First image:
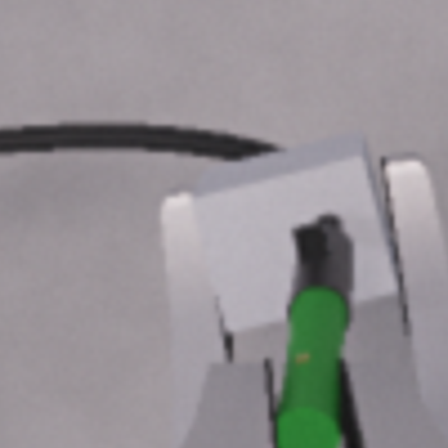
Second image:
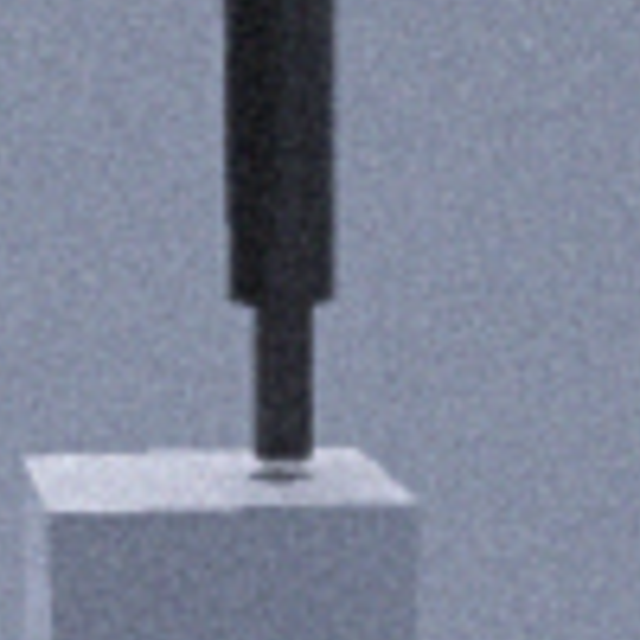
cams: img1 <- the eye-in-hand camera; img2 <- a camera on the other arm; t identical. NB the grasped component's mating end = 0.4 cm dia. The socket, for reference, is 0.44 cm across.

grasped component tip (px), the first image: (328, 227)
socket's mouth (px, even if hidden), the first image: (327, 236)
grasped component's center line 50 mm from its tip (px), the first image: (313, 366)
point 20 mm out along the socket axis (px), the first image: (323, 273)
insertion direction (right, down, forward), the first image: [0.08, -0.21, 0.97]
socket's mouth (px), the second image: (278, 475)
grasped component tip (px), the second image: (283, 457)
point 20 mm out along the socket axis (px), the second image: (280, 173)
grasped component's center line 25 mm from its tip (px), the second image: (280, 82)
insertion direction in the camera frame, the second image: [0.01, 0.98, 0.21]
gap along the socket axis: 1.0 mm
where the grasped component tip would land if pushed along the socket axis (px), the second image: (283, 471)
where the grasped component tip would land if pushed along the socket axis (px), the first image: (328, 225)

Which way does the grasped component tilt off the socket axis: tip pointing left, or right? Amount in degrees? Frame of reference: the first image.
right, 1°

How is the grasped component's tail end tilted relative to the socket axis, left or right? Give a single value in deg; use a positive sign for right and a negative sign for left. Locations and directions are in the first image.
-1

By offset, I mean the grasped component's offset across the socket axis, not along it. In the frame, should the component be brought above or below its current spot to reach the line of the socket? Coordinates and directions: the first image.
Below

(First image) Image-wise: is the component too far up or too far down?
Too far up

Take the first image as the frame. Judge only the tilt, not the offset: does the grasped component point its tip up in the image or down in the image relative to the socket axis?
up

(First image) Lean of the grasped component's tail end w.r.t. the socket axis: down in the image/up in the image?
down

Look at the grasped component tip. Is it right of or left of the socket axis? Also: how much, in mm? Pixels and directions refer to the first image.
right, 0.2 mm

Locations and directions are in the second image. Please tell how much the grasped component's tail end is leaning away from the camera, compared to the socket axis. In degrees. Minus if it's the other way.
-4

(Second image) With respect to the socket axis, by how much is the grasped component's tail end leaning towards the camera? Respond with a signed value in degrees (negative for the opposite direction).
4
